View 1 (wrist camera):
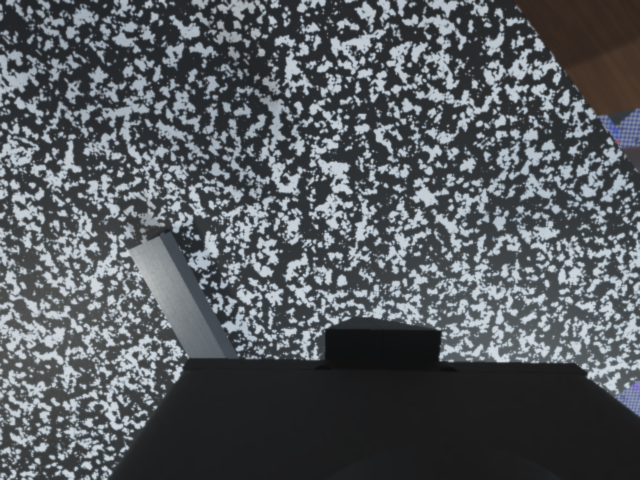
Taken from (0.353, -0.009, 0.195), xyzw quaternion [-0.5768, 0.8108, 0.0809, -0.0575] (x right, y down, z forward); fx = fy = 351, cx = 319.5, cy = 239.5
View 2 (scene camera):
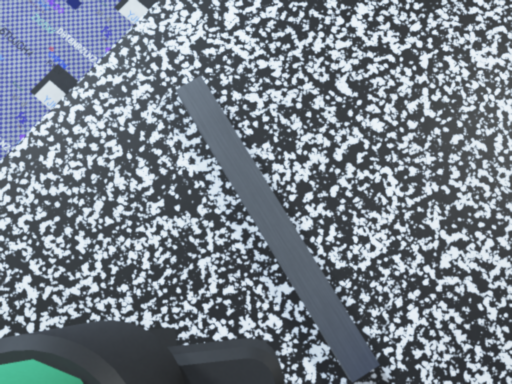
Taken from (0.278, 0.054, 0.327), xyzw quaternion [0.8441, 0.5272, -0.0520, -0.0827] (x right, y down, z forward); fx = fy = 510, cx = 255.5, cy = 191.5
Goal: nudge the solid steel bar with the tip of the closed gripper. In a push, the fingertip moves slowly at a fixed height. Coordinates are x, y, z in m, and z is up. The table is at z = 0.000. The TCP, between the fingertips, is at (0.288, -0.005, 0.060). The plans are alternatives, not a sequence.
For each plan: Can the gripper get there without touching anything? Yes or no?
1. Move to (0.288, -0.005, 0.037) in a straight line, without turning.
Yes
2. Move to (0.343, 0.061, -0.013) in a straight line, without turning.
No
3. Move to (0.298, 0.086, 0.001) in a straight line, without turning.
No
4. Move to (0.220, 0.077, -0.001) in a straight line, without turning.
No
